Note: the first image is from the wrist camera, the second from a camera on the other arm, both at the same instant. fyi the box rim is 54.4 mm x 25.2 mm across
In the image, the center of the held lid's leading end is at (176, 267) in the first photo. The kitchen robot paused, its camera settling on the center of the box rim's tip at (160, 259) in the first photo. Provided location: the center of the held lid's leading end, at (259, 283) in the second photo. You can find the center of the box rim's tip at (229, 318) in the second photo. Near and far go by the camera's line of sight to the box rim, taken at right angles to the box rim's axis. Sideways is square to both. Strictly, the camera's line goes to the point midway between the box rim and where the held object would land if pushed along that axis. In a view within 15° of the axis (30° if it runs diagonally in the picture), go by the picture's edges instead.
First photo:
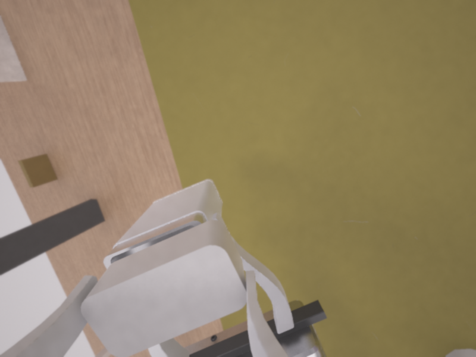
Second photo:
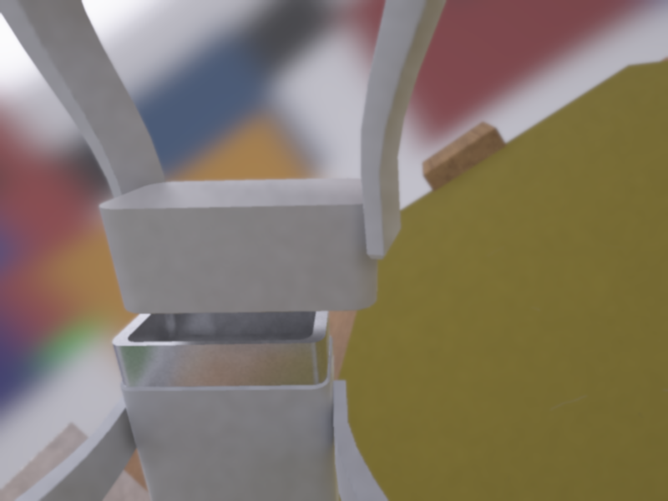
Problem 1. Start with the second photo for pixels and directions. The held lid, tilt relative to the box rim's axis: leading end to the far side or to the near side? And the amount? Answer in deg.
2 degrees to the far side
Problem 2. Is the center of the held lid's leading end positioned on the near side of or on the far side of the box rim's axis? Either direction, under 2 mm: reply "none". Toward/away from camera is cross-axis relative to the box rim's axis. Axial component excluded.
Near side
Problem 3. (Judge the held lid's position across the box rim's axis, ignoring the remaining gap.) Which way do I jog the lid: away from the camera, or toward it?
away
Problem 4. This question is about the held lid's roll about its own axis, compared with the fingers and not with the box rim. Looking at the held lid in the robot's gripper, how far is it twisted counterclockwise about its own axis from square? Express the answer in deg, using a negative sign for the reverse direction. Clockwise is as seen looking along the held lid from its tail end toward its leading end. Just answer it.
22
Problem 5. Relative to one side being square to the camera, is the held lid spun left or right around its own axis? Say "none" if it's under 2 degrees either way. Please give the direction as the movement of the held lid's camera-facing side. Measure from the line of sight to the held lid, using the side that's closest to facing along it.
Left
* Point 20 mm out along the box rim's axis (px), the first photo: (149, 282)
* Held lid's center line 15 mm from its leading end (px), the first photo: (170, 288)
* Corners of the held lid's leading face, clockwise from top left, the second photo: (113, 315), (170, 262), (368, 259), (379, 311)
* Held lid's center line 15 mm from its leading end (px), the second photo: (253, 228)
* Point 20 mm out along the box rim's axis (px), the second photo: (219, 250)
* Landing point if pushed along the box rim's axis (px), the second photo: (263, 322)
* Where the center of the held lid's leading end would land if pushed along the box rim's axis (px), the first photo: (180, 255)
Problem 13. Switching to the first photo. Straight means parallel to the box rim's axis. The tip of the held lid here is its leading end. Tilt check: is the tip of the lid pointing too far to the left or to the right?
left
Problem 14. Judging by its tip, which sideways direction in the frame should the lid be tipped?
Right
